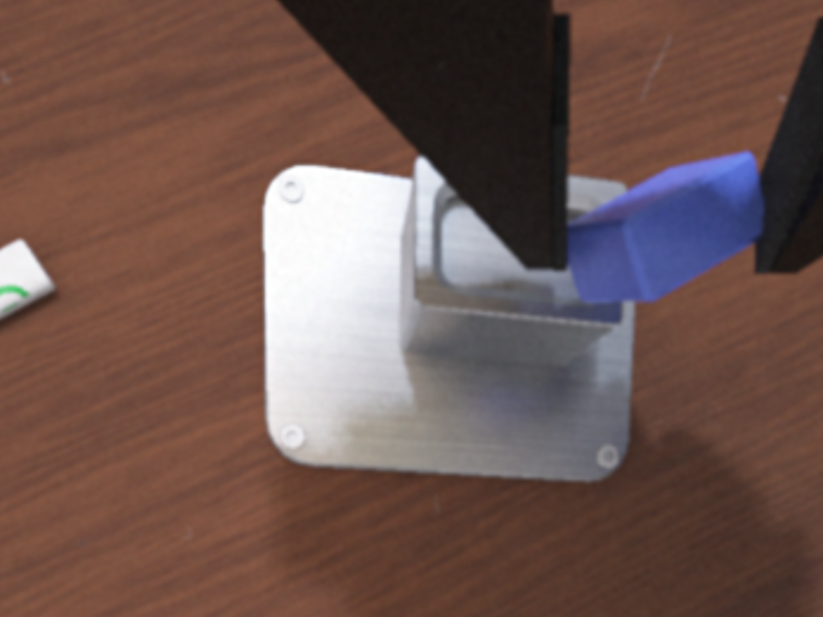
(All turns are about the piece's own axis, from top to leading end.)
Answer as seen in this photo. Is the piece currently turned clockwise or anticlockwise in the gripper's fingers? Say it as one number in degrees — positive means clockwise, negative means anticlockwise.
-25
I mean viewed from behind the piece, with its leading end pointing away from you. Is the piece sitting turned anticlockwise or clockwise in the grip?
Anticlockwise
